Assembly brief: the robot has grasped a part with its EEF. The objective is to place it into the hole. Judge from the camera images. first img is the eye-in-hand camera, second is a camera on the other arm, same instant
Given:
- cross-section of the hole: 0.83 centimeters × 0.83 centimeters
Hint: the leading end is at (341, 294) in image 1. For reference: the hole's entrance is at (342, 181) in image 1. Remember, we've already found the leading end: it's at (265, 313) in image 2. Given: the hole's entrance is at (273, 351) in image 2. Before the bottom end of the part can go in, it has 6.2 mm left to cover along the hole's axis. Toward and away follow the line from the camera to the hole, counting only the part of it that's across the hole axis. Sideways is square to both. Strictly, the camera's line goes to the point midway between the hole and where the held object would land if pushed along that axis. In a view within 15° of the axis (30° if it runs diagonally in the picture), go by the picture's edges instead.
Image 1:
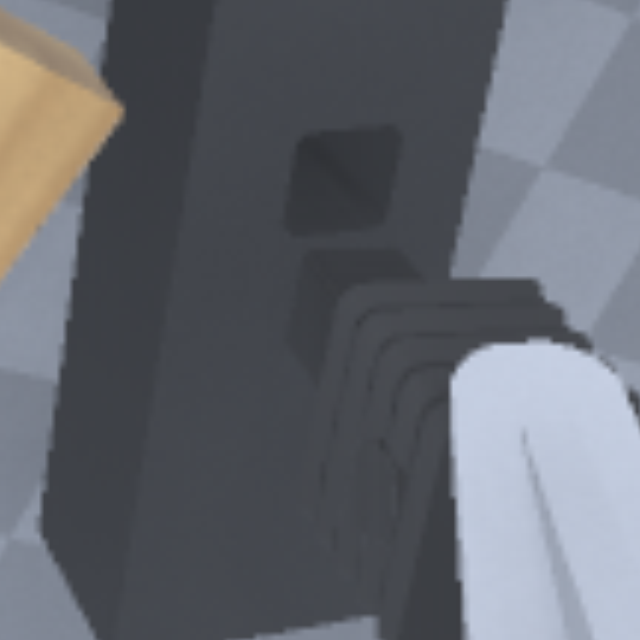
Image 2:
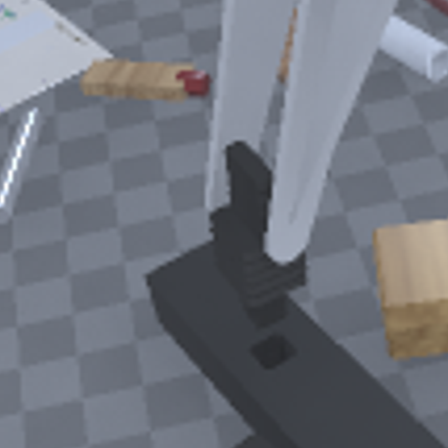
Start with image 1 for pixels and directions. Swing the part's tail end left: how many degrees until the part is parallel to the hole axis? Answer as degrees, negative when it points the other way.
-1
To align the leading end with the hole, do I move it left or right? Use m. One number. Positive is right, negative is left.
+0.0049
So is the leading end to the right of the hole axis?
no
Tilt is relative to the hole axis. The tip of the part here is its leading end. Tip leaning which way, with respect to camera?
Away from the camera.
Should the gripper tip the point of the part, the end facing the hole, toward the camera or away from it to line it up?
Toward the camera
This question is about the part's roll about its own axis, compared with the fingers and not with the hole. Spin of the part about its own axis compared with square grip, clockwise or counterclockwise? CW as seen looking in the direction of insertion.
clockwise
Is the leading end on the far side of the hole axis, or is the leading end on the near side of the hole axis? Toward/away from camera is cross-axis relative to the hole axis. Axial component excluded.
far side
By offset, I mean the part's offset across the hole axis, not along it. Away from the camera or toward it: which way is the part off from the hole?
away
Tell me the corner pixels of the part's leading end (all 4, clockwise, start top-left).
(301, 247), (402, 244), (381, 339), (281, 344)
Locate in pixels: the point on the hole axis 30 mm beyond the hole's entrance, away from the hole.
(569, 444)
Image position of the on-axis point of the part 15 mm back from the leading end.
(436, 420)
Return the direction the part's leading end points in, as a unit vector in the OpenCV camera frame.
[-0.35, -0.38, 0.86]
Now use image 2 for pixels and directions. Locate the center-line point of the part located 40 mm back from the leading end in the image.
(250, 169)
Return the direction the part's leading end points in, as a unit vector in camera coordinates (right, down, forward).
[-0.03, 0.78, 0.62]
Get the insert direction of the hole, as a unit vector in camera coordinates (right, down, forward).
[0.05, 0.78, 0.63]
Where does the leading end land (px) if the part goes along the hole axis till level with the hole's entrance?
(270, 333)
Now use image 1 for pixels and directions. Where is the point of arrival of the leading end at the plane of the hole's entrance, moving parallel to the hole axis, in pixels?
(302, 245)
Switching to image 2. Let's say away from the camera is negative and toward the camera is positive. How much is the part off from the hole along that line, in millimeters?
-5.4 mm
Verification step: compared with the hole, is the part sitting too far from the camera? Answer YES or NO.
YES
